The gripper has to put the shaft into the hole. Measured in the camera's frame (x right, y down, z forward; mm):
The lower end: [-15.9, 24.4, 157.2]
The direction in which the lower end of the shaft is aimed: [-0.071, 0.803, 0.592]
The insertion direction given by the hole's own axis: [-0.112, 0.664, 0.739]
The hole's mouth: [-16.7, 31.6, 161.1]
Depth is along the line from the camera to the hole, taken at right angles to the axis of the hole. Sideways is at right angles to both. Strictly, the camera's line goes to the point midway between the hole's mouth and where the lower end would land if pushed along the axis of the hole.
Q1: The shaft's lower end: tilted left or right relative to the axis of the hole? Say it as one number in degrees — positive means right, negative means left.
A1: +2.1
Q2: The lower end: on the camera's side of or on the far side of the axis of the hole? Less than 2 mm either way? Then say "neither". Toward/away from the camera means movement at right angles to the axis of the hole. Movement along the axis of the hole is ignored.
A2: far side
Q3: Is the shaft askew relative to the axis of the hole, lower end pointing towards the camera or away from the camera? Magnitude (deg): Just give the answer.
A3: towards, 11.6 degrees
